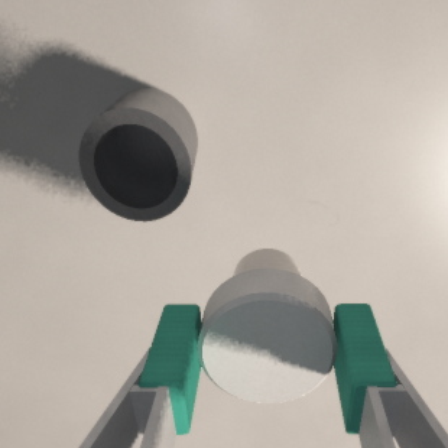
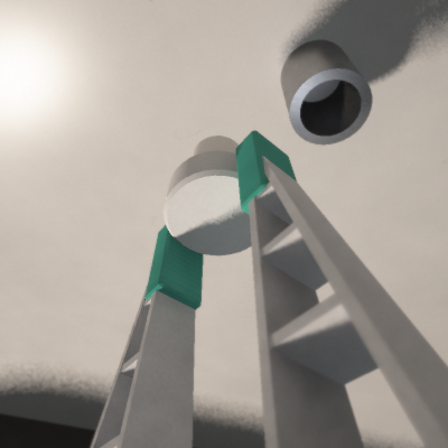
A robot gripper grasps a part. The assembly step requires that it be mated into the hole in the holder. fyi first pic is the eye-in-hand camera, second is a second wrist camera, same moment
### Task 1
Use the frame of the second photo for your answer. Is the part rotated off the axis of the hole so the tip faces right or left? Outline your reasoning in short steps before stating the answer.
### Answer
Tip at (217, 160)
20 mm back along its center line: (217, 196)
If it were straight, that would be at (215, 199)
The difference has a component of 3.7 px right
At about 3.62 px/mm, that's 3.7 / 3.62 = 1.0 mm
Its tail end leans asin(1.0 / 20) = 3° that way, so its tip points left
Final answer: Left
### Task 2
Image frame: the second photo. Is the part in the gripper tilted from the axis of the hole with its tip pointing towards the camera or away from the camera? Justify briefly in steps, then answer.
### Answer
If it were straight, the part would be seen about 32° from end-on
It's seen about 29° from end-on
Its tail end leans 32 - 29 = 3° towards the camera, so its tip points away from the camera
Final answer: Away
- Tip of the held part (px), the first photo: (267, 280)
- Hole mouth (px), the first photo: (136, 168)
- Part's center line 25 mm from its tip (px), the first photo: (267, 340)
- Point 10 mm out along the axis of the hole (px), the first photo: (129, 181)
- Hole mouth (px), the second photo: (330, 109)
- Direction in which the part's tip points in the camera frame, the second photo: [0.00, -0.60, 0.80]
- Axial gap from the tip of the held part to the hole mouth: 17.1 mm
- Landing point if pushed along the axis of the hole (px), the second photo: (219, 134)
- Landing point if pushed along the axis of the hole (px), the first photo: (262, 250)
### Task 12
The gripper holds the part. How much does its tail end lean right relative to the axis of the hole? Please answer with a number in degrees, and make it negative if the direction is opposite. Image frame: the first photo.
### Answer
-4
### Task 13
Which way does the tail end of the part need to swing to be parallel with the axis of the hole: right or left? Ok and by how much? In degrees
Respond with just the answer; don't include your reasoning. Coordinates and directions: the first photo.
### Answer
Right, 4°
